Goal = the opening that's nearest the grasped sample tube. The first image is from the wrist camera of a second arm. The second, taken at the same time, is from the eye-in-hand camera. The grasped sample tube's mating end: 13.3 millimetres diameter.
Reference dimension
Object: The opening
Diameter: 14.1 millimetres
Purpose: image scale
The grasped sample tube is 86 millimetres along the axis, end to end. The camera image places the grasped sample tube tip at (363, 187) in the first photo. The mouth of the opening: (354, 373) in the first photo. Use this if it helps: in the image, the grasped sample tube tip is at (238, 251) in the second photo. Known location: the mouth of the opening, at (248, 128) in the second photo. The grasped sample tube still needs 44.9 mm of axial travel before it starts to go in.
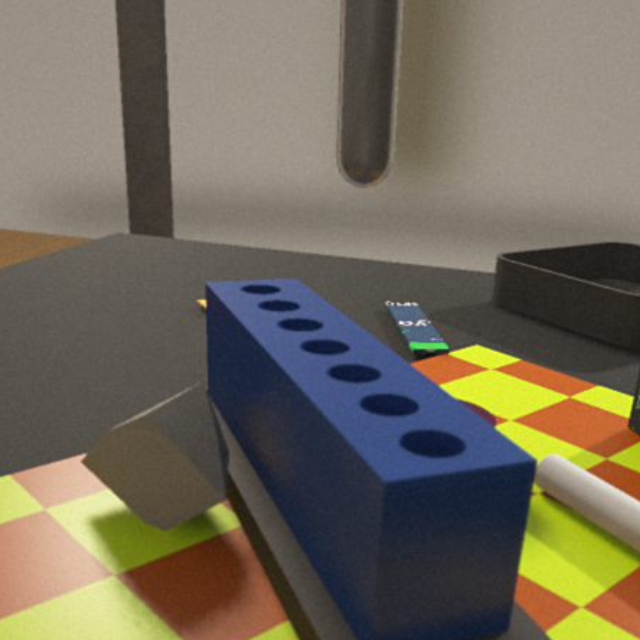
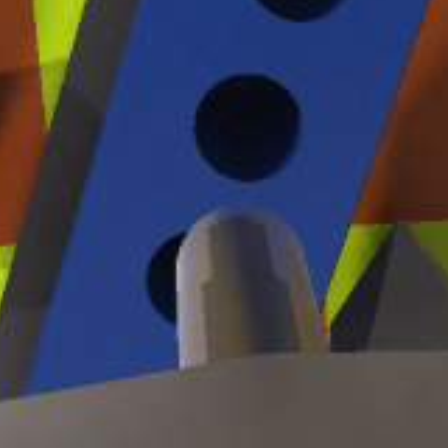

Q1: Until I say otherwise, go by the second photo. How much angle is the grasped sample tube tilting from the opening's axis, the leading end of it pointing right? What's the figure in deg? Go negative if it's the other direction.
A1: -1

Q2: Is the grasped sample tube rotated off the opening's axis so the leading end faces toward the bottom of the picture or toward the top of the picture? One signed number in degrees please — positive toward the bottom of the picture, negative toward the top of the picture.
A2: 0

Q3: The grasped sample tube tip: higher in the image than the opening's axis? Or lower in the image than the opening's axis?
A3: lower

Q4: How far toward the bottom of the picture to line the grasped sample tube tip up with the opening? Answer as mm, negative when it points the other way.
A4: -3
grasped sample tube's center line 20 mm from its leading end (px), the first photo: (367, 93)
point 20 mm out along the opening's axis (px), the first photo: (358, 295)
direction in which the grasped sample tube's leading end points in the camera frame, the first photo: [-0.03, 0.91, 0.42]
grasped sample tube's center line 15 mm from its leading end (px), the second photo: (245, 295)
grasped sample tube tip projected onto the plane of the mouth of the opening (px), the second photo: (230, 152)
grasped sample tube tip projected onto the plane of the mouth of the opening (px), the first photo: (352, 367)
